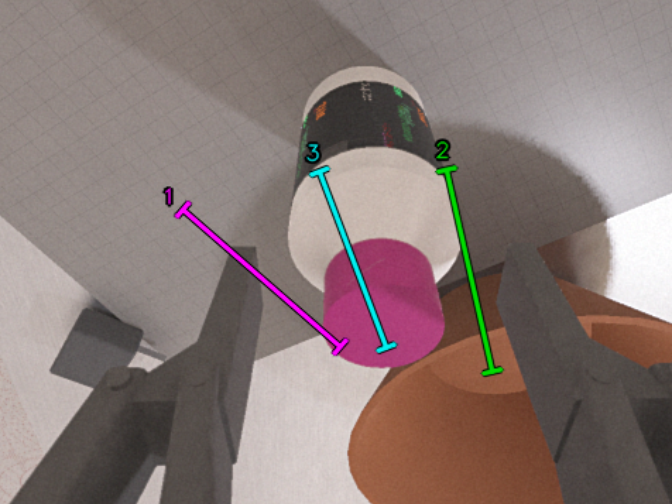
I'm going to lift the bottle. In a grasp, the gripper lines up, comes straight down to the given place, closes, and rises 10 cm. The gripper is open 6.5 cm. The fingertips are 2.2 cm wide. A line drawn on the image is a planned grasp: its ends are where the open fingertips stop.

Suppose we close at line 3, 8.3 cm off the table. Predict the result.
It's held firmly, and lifts cleanly.
